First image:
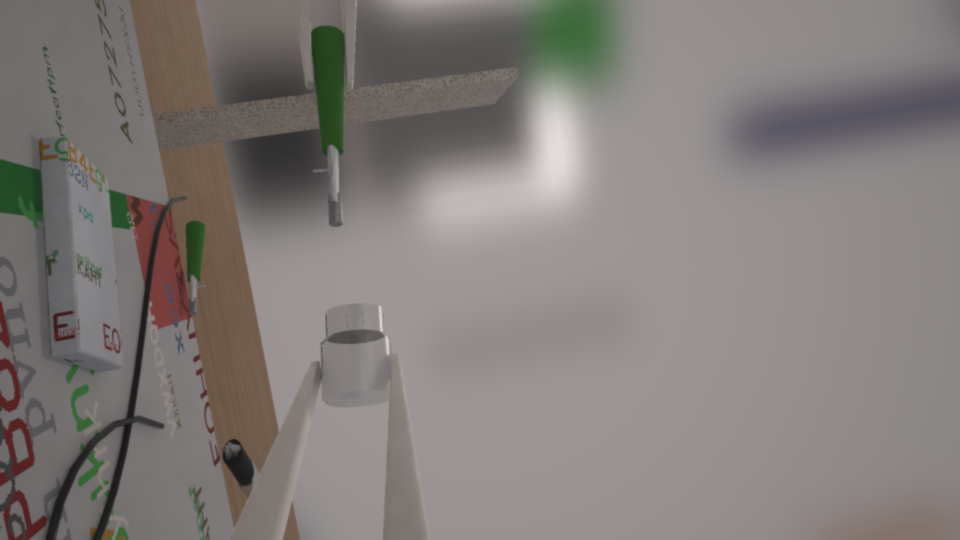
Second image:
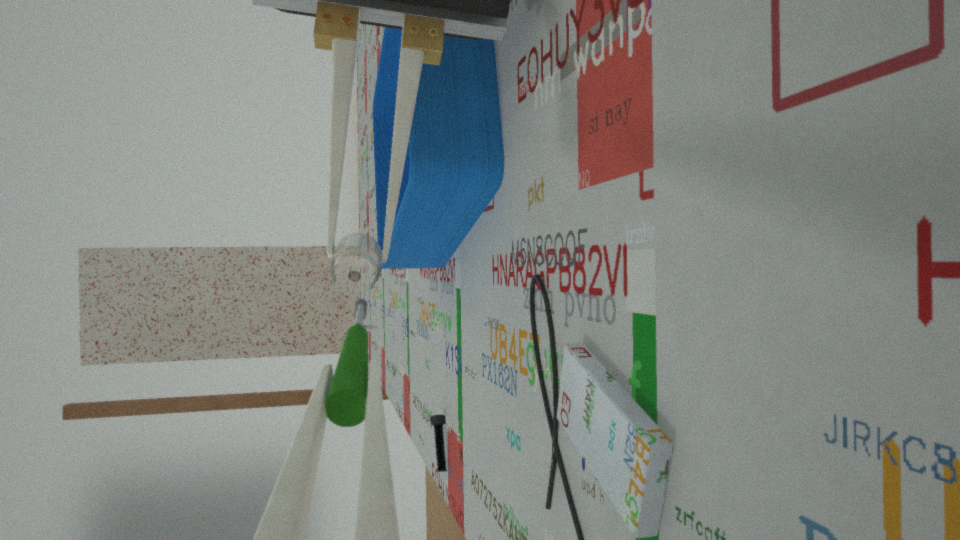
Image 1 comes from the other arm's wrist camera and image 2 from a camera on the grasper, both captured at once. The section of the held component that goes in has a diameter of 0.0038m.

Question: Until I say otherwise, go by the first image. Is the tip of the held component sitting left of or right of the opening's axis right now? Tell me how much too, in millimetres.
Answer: left, 4 mm
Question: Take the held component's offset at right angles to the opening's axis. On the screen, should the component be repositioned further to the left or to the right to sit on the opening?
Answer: It should be repositioned further to the right.
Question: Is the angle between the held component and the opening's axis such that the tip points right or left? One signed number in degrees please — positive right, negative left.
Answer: 0
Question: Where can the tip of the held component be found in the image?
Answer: [336, 224]
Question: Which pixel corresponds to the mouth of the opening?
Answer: [354, 311]
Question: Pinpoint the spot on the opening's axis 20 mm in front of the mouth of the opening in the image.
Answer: [351, 242]
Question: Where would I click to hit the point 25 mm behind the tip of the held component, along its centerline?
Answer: [332, 144]
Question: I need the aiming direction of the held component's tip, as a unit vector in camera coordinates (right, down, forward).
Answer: [0.11, 0.95, -0.31]
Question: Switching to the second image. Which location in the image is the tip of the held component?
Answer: [361, 304]
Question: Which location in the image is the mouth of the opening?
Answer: [354, 276]
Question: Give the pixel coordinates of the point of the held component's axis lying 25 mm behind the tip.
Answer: [356, 338]
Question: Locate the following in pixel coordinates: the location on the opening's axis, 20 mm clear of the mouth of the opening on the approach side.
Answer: [350, 298]
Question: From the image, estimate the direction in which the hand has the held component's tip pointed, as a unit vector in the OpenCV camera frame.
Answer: [-0.12, -0.34, 0.93]
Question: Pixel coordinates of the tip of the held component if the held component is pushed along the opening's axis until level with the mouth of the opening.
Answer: [365, 275]
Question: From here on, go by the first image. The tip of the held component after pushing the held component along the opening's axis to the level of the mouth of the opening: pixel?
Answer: [340, 312]
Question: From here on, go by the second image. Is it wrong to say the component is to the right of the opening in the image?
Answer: No
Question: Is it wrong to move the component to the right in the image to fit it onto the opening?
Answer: Yes
